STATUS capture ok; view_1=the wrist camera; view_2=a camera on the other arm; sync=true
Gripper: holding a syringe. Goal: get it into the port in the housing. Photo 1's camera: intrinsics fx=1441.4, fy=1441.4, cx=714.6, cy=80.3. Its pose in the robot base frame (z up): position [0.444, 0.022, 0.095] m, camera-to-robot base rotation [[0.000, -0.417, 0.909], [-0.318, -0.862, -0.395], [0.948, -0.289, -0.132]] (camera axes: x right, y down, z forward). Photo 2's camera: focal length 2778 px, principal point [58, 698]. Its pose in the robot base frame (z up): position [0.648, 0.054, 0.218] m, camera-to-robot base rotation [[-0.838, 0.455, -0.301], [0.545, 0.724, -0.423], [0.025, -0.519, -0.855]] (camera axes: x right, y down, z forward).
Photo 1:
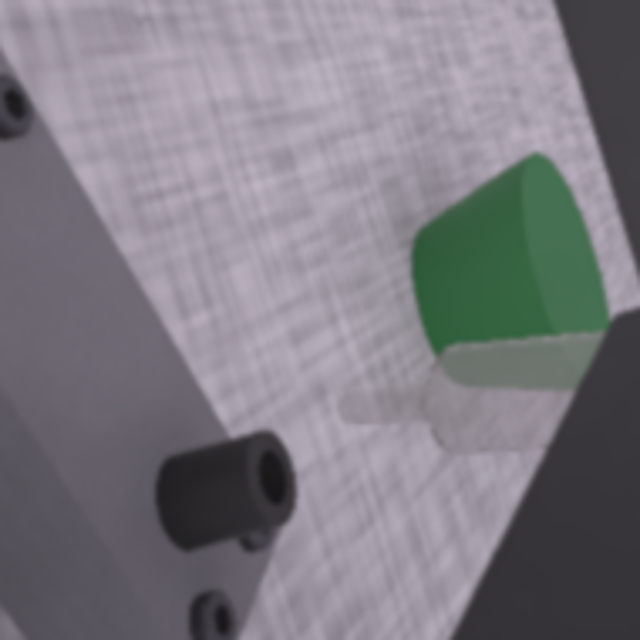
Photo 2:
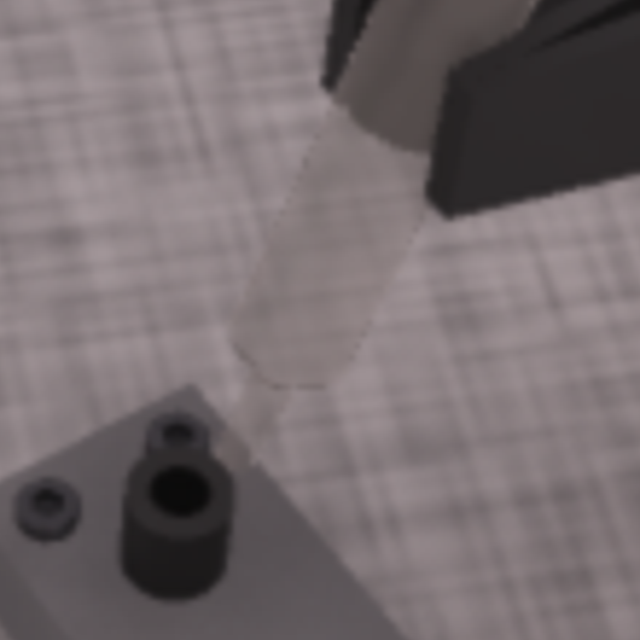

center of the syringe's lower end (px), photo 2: [233, 459]
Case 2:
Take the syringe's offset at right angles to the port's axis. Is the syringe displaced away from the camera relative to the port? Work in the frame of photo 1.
No
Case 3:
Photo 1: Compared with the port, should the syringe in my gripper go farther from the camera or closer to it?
It should go farther from the camera.
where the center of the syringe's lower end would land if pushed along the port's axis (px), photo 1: [245, 437]
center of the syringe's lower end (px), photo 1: [347, 408]
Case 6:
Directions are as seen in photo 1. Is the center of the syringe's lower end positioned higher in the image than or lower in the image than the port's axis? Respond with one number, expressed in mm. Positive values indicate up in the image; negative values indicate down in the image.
4.5
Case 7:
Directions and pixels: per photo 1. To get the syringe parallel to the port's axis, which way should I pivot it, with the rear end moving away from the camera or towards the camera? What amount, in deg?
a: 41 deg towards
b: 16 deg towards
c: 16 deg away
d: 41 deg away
c
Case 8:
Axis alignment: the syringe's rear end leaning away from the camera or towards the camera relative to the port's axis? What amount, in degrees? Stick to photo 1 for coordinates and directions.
16 deg towards
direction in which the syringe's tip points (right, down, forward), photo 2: [-0.29, 0.63, 0.72]
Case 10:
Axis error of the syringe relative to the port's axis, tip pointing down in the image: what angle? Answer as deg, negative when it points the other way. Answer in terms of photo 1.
-9
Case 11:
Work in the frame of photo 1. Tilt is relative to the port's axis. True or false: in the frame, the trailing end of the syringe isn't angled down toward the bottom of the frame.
False
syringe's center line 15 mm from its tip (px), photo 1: [476, 398]
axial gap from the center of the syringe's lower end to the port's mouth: 11.0 mm
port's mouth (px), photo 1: [273, 477]
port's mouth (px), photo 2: [180, 491]
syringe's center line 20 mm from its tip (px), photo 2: [320, 279]
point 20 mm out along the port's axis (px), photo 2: [195, 346]
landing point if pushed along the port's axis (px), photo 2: [223, 535]
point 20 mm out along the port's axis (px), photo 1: [458, 425]
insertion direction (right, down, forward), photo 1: [-0.95, 0.29, 0.13]
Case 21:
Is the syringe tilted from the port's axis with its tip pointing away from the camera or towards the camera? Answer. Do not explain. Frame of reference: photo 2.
towards
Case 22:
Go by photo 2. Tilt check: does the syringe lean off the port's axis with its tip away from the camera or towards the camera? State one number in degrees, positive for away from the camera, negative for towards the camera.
-12
